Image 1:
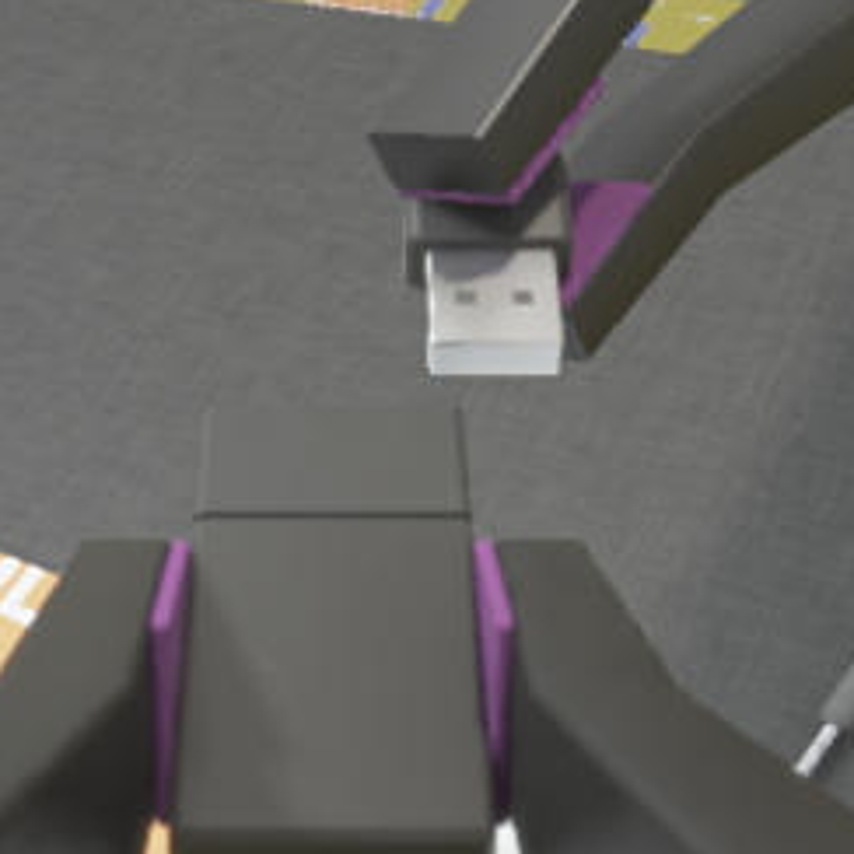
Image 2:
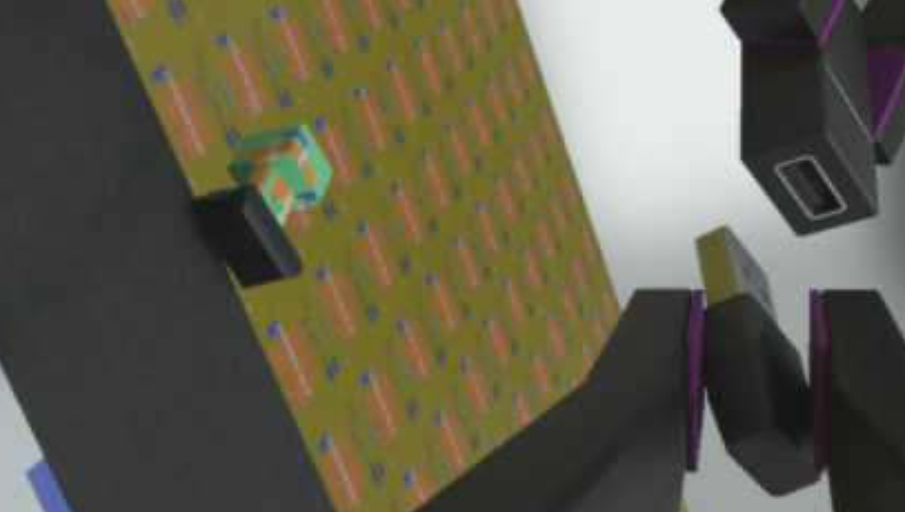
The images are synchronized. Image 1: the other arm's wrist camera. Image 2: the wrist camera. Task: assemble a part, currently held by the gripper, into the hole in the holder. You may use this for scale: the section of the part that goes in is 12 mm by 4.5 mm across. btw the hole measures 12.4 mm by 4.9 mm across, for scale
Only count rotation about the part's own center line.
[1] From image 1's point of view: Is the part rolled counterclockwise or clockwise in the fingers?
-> clockwise
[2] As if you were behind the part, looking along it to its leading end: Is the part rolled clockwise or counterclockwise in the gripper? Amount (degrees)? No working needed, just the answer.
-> counterclockwise, 25°
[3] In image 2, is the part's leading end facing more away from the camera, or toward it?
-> away
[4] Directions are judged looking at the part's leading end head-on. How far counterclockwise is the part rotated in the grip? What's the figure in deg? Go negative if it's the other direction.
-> -25
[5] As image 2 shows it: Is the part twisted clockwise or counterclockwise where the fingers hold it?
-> counterclockwise
